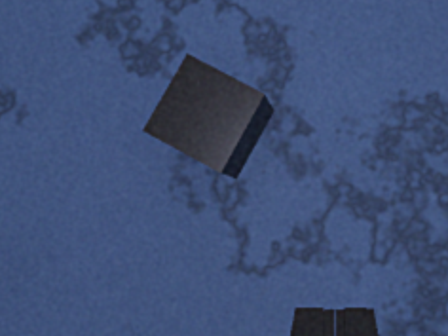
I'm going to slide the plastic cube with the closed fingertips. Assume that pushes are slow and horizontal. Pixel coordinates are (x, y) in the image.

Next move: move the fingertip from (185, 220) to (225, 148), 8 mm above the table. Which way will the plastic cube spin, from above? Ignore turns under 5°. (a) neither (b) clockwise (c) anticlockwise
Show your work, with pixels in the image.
In the image, it goes mostly up.
The center of mass is at (213, 120). Projected to the push's height, it's at (218, 124).
The push's line passes right of the center of mass.
Pushing up, right of the center of mass, turns it counterclockwise.
Answer: c
